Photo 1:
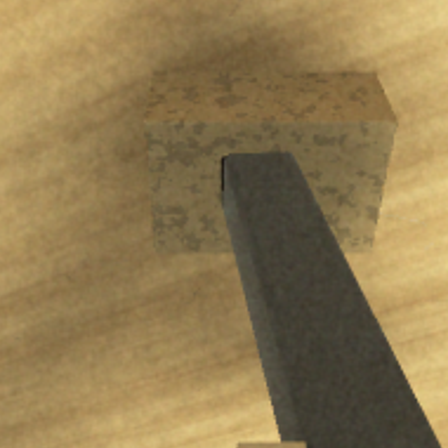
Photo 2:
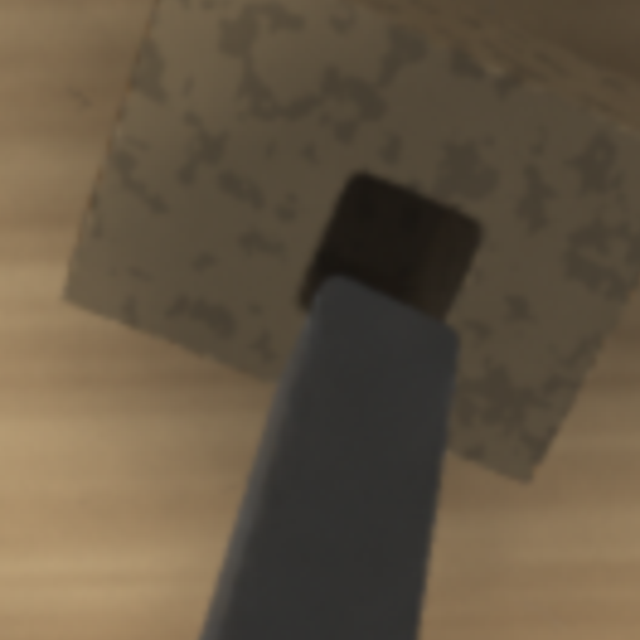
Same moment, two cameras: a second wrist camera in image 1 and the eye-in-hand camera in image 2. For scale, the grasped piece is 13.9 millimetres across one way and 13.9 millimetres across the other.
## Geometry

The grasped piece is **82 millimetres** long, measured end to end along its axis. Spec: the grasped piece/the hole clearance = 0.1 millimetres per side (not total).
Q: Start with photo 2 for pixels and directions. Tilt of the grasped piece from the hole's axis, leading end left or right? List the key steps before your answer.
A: Leading end at [367, 366]
30 mm back along its center line: [330, 528]
If it were straight, that would be at [382, 512]
The difference has a component of 54.3 px left
At about 12.59 px/mm, that's 54.3 / 12.59 = 4.3 mm
Its back end leans asin(4.3 / 30) = 8° that way, so its leading end points right
Answer: right

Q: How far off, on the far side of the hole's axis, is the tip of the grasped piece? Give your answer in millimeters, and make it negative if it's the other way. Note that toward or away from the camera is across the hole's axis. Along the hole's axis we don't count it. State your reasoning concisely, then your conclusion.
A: Photo 2: leading end at [367, 366], hole at [390, 269]
Photo 1: leading end at [258, 184], hole at [254, 184]
Let g be the gap along the axis, d the offset away from photo 2's camera, and s the offset to the right in photo 2
s ≈ -3.3 mm
In photo 2 it looks 7.9 mm out along the axis: 0.33 g + 0.95 d + 0.03 s = 7.9
In photo 1 it looks 0.0 mm out along the axis: 0.54 g - 0.76 d + 0.36 s = 0.0
Solving: g = 9.4 mm, d = 5.1 mm
Answer: 5.1
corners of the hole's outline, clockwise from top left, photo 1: [221, 155], [289, 155], [284, 211], [220, 211]
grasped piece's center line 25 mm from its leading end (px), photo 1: [282, 252]
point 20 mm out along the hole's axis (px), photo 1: [259, 241]
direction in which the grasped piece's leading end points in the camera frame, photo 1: [-0.11, -0.57, 0.81]
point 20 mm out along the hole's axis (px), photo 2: [402, 349]
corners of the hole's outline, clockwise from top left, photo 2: [353, 167], [491, 226], [425, 364], [292, 310]
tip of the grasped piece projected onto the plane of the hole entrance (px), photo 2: [363, 328]
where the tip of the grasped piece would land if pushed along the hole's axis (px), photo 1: [255, 159]
